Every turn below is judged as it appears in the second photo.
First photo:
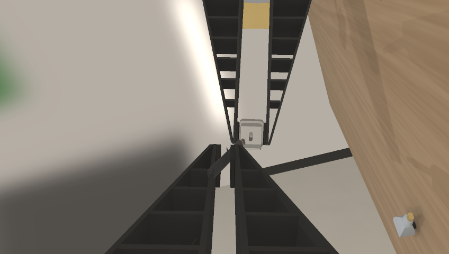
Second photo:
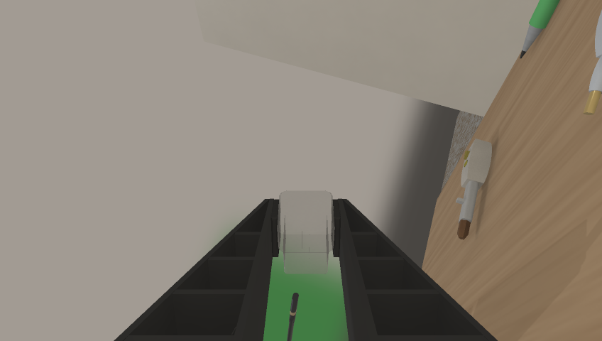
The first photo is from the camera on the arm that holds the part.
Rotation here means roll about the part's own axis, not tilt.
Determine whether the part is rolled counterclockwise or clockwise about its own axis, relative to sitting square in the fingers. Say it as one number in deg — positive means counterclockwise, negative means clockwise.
-13
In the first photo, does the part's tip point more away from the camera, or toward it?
away
